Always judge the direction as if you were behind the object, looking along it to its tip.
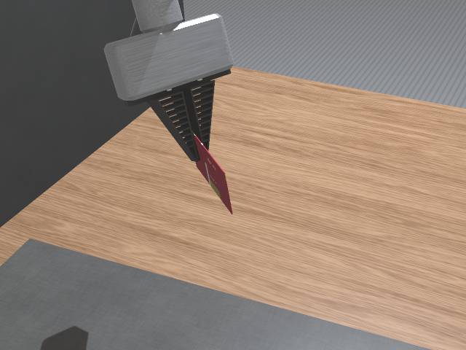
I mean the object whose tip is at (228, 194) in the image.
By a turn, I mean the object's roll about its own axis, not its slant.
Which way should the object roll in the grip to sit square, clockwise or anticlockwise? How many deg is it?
Anticlockwise, 8 deg
